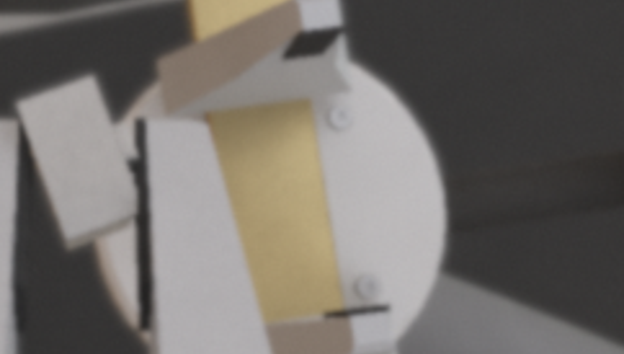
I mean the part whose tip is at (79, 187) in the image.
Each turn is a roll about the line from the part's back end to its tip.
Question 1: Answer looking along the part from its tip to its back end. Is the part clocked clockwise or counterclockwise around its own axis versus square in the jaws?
Clockwise

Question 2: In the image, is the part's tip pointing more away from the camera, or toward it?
Away
